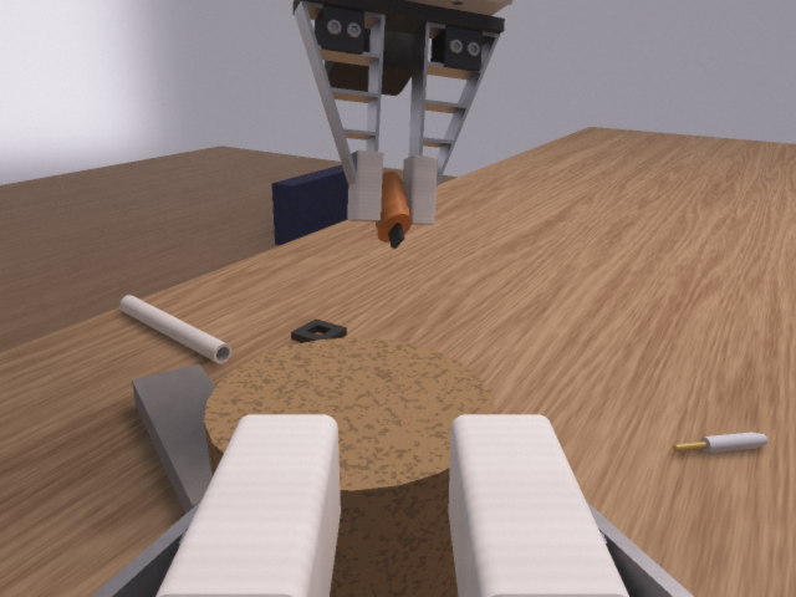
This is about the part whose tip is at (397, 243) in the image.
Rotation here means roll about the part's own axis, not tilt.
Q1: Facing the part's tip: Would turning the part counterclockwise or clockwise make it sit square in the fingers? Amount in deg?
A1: counterclockwise, 15.1°

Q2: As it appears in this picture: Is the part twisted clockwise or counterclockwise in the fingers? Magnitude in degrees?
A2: clockwise, 15.1°

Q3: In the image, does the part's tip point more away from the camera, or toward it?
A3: toward

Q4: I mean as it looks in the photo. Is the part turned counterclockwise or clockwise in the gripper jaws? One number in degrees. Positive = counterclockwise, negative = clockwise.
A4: -15.1

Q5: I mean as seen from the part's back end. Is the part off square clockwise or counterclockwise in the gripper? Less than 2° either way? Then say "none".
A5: counterclockwise
